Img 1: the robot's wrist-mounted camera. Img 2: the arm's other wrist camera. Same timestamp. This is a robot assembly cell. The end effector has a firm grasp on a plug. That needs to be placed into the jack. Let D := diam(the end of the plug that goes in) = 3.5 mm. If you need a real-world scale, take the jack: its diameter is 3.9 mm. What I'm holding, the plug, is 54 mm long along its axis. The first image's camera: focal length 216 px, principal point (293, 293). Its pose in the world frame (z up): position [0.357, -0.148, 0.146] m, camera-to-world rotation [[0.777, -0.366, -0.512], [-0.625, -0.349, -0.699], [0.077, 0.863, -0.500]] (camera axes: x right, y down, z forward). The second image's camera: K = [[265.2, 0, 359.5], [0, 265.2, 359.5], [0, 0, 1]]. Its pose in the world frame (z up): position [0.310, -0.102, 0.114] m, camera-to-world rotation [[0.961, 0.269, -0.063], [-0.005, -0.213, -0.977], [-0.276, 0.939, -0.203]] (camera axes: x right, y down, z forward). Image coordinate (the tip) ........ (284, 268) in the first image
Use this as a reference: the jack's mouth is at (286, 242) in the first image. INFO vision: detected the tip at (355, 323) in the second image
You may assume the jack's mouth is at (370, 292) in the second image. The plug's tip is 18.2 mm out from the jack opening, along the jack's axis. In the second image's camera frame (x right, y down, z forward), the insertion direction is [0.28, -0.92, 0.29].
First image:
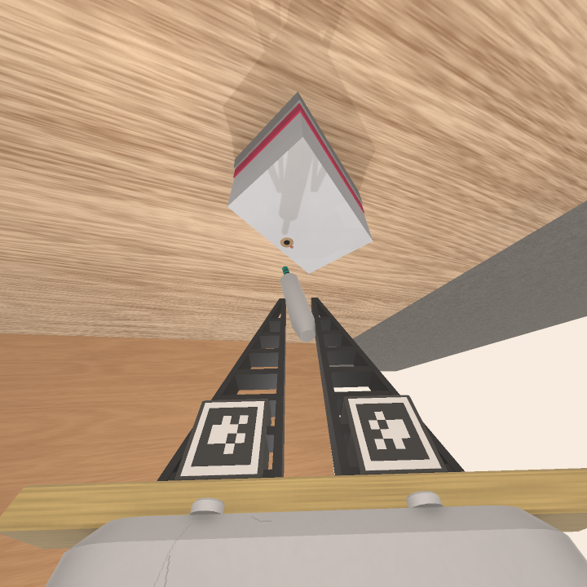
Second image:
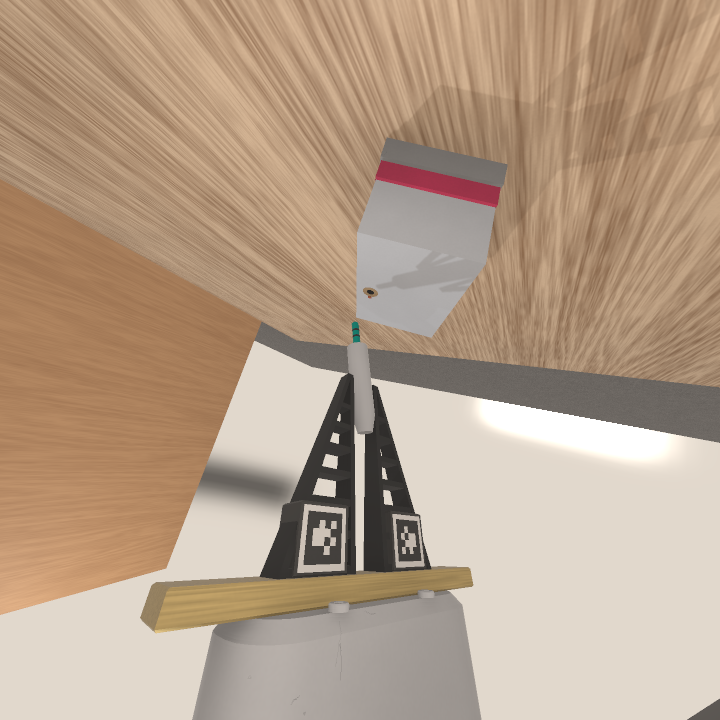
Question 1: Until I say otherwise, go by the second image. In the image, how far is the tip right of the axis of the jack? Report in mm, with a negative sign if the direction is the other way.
-2.7
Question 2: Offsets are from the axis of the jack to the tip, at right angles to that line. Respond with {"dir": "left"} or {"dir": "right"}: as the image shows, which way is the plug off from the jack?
{"dir": "left"}
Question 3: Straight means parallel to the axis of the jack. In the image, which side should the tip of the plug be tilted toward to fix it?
Right
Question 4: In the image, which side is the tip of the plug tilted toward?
Left
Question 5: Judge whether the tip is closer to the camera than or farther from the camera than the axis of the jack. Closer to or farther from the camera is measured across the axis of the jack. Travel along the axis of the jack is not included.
Farther
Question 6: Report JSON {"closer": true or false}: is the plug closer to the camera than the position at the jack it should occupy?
{"closer": false}
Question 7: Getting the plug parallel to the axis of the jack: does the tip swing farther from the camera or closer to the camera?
Closer
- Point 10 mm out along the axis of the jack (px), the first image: (286, 254)
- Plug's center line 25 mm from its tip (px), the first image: (293, 292)
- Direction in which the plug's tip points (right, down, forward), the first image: [-0.19, -0.57, 0.80]
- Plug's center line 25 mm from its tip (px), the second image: (359, 368)
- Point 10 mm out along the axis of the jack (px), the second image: (365, 308)
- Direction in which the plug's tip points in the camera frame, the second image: [-0.08, -0.89, 0.44]
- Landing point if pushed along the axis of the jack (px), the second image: (364, 292)
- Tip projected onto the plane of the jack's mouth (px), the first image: (284, 246)
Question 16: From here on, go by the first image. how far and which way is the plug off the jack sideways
1.2 mm left
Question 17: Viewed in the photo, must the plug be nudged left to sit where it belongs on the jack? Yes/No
No
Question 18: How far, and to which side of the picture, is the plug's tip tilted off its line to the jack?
9.2° to the left
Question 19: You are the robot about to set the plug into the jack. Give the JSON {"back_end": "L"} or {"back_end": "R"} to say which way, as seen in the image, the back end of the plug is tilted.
{"back_end": "R"}
